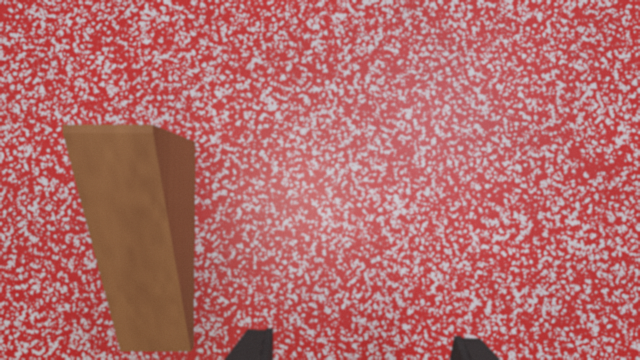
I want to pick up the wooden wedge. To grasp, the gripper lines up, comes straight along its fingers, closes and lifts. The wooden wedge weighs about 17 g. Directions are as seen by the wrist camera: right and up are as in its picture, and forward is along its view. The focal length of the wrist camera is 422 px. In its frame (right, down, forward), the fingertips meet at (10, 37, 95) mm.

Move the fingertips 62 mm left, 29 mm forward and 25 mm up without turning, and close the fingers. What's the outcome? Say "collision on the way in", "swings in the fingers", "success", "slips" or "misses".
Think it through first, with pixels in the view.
Open fingertips: (73, 220) and (209, 225)
Their height above the table: 12 mm
Way in: clear.
The fingers overlap it by 10 mm from their tips.
Width at the pads: 21 mm
Once gripped, the pads press on it head-on.
Weight: about 17 g
Center of mass: (145, 217)
The pads can hold that.
Answer: success

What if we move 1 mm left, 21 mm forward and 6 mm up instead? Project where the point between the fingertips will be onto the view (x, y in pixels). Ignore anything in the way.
(350, 294)
